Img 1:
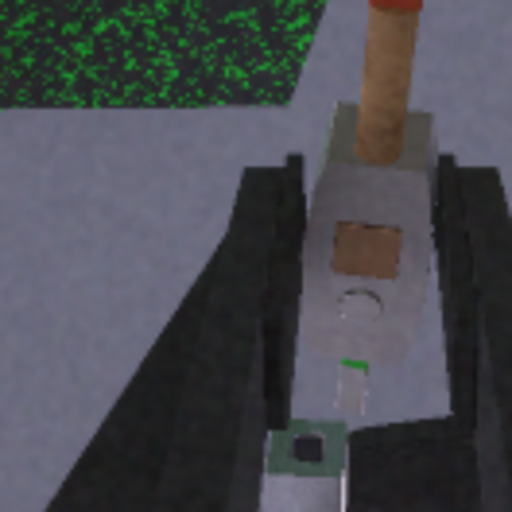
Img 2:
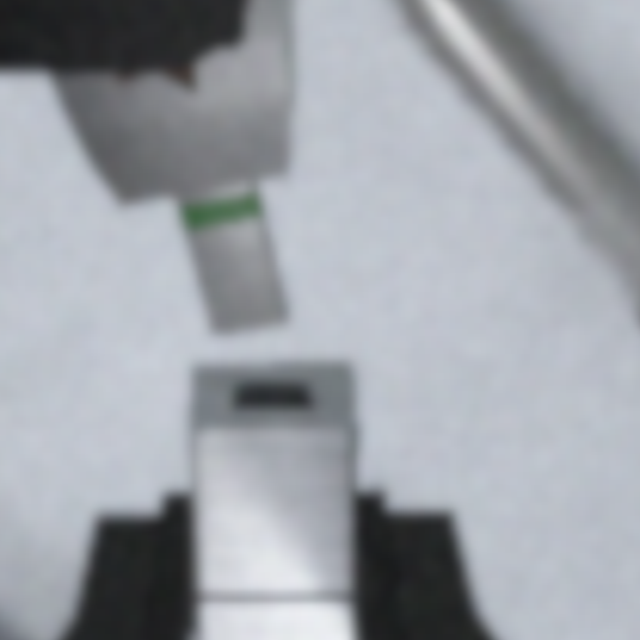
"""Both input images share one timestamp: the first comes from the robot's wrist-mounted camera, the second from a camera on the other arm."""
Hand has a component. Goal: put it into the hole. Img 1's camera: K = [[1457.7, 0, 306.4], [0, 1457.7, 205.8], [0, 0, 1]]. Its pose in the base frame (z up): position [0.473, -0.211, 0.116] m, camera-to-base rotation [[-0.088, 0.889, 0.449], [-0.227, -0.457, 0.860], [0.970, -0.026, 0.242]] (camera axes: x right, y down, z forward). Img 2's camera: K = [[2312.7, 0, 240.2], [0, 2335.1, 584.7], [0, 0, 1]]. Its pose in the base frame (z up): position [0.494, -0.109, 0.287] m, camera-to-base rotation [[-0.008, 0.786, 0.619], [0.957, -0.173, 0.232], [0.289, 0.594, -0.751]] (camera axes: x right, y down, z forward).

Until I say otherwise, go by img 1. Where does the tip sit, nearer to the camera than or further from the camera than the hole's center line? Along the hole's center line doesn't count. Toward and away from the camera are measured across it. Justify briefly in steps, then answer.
Img 1: tip at (351, 399), hole at (307, 447)
Img 2: tip at (252, 318), hole at (273, 394)
Let g be the gap along the axis, d the offset away from img 1's camera, and s the offset to the right in img 1
s ≈ 5.3 mm
In img 1 it looks 5.8 mm out along the axis: 0.79 g + 0.61 d - 0.01 s = 5.8
In img 2 it looks -1.3 mm across the axis (right is positive): 1.0 d + 0.05 s = -1.3
Solving: g = 8.6 mm, d = -1.6 mm
=> Nearer

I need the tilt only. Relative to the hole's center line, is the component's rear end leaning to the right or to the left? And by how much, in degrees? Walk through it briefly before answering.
Tip at (351, 399)
50 mm back along its center line: (389, 58)
If it were straight, that would be at (358, 10)
The difference has a component of 28.8 px to the right
At about 9.75 px/mm, that's 28.8 / 9.75 = 3.0 mm
Its rear end leans asin(3.0 / 50) = 3° that way, so its tip points to the left
=> 3° right

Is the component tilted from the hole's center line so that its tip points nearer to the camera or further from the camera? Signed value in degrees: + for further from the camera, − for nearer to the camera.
12

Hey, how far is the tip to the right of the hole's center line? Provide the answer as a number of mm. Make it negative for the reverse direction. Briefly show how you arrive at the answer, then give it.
Tip at (351, 399), hole at (307, 447)
Gap along the axis ≈ 8.6 mm
Pushed straight in, it lands at (349, 455)
Its miss has a component of 42.5 px to the right
Scale that way ≈ 8.0 px/mm
Offset = 42.5 / 8.0 = 5.3 mm
=> 5.3
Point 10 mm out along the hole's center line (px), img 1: (307, 381)
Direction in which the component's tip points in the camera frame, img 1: [-0.06, 0.76, 0.64]
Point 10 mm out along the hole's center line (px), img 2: (271, 262)
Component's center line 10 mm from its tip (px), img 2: (217, 182)
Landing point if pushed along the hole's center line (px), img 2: (254, 433)

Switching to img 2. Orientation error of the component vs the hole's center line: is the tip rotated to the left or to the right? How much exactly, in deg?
12° right
